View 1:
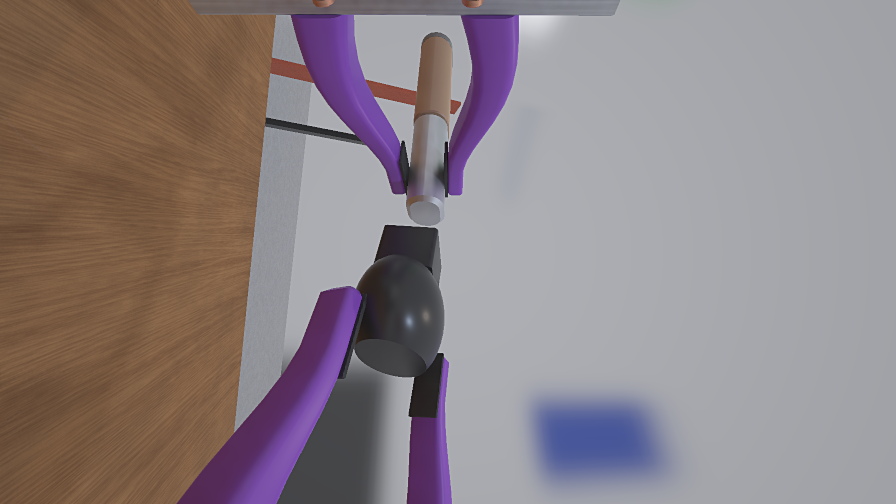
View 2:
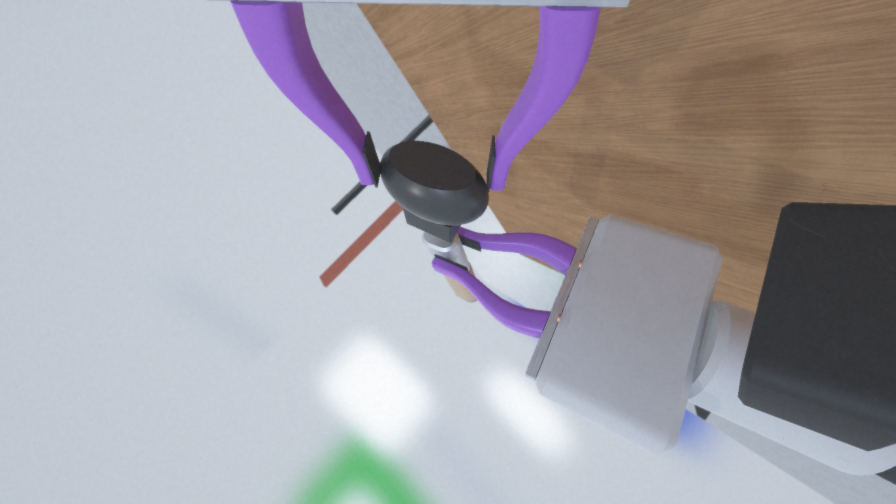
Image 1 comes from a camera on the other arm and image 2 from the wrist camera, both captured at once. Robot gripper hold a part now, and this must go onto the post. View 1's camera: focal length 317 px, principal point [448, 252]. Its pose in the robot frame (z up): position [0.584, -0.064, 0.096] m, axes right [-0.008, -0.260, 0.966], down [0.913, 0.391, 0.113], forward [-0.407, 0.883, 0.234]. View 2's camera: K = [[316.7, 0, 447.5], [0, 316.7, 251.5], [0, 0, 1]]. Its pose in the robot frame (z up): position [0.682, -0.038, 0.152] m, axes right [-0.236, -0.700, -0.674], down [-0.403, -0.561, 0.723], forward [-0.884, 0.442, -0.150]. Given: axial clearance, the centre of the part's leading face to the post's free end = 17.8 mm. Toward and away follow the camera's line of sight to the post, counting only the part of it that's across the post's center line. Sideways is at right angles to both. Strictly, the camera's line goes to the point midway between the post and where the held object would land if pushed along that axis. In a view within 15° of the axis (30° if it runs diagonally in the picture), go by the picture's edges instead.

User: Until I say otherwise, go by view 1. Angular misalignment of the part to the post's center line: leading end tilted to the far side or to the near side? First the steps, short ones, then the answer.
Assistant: Leading end at [415, 248]
30 mm back along its center line: [401, 312]
If it were straight, that would be at [409, 317]
The difference has a component of 3.2 px to the near side
At about 0.59 px/mm, that's 3.2 / 0.59 = 5.4 mm
Its back end leans asin(5.4 / 30) = 10° that way, so its leading end points to the far side
=> far side

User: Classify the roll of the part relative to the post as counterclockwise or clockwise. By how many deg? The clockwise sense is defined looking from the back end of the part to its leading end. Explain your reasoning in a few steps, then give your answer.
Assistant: Across its leading end, its midline runs from [390, 246] to [440, 249]
Matched to the post, that would run from [390, 246] to [440, 250]
So it's rolled about 2° counterclockwise
=> 2° counterclockwise

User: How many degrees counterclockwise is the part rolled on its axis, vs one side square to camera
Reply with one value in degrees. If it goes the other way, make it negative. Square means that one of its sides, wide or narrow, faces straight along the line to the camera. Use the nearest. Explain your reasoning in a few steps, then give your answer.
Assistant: Across its leading end, its midline runs from [390, 246] to [440, 249]
Square to the camera, that would run from [390, 243] to [439, 253]
So it's rolled about 13° counterclockwise
=> 13

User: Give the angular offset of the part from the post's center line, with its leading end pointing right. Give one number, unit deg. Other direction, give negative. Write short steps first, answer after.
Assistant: Leading end at [415, 248]
30 mm back along its center line: [401, 312]
If it were straight, that would be at [409, 317]
The difference has a component of 7.3 px left
At about 2.62 px/mm, that's 7.3 / 2.62 = 2.8 mm
Its back end leans asin(2.8 / 30) = 5° that way, so its leading end points right
=> 5

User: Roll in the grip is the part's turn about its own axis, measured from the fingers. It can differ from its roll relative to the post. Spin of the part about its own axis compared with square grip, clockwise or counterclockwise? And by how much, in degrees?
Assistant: 23° clockwise

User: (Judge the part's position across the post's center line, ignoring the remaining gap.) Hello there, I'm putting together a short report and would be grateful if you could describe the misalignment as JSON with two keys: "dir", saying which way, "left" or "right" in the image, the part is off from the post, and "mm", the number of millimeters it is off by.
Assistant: {"dir": "left", "mm": 3.4}
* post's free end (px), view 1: [425, 214]
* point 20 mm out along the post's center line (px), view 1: [422, 254]
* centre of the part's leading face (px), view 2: [436, 218]
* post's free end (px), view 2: [439, 236]
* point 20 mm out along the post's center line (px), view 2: [431, 220]
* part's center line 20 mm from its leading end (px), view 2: [434, 199]
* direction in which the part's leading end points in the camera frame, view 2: [0.02, 0.41, 0.91]
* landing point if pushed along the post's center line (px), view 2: [443, 232]
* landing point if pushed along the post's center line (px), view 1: [418, 212]

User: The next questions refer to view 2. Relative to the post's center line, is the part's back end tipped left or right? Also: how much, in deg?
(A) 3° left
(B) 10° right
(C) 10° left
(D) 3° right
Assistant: B
